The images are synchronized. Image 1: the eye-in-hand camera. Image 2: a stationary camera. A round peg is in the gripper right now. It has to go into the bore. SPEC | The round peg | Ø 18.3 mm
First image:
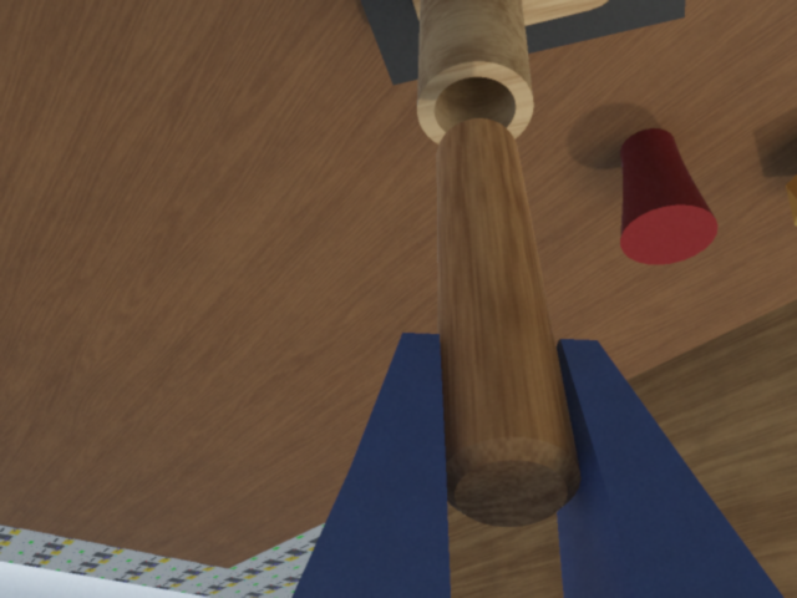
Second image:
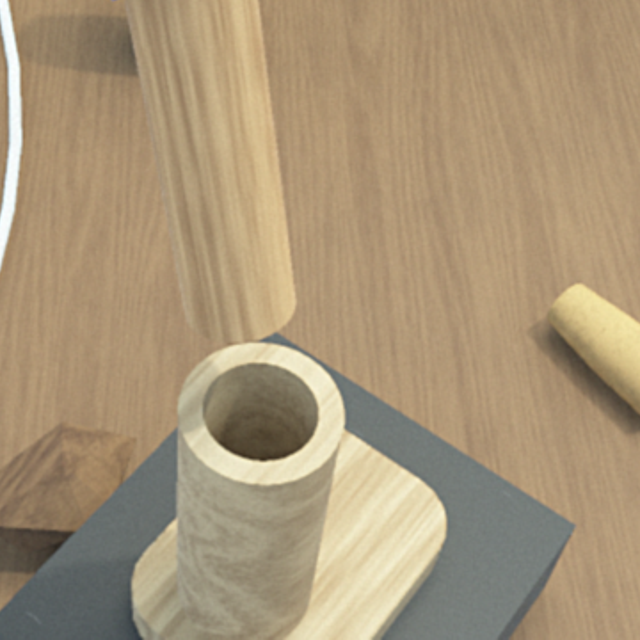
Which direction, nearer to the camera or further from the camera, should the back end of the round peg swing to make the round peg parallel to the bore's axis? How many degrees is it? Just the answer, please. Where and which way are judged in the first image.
Further, 15.6 degrees
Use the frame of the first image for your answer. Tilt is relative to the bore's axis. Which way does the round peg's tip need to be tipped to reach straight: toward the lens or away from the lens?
Toward the lens, by 15.6°.
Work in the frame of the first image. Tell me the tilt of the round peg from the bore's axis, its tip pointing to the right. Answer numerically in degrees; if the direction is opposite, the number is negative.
-1.6
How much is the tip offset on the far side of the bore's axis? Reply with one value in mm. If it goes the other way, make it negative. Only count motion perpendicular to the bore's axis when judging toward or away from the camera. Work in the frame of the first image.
-6.3
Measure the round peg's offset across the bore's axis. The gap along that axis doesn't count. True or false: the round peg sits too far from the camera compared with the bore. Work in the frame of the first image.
False
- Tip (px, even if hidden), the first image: (476, 152)
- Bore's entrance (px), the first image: (474, 110)
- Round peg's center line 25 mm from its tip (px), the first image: (482, 211)
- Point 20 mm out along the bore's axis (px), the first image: (477, 166)
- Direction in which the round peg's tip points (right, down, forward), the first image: [0.04, -0.63, 0.77]
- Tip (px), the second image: (241, 315)
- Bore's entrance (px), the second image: (260, 410)
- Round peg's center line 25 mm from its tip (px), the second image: (222, 192)
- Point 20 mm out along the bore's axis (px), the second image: (266, 344)
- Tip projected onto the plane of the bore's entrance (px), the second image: (236, 387)
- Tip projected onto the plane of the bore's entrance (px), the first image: (474, 90)
